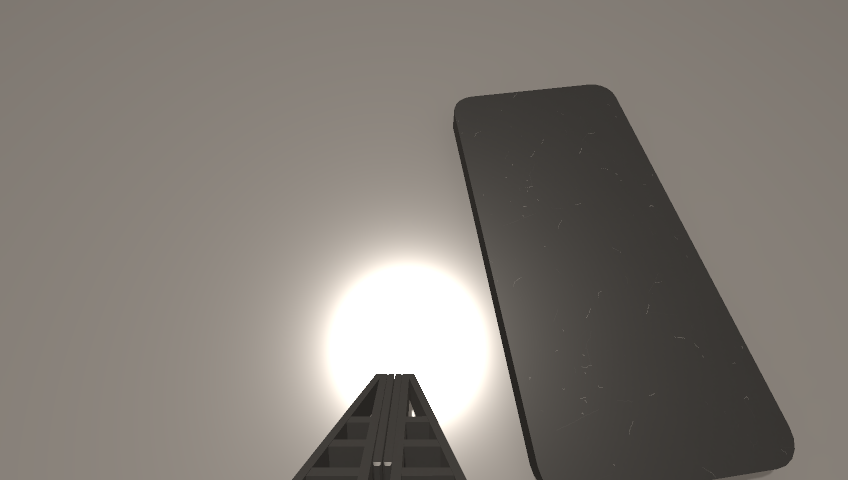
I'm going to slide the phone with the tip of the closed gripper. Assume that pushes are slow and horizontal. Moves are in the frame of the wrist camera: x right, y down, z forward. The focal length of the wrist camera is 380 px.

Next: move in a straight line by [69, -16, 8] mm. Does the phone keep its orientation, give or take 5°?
No
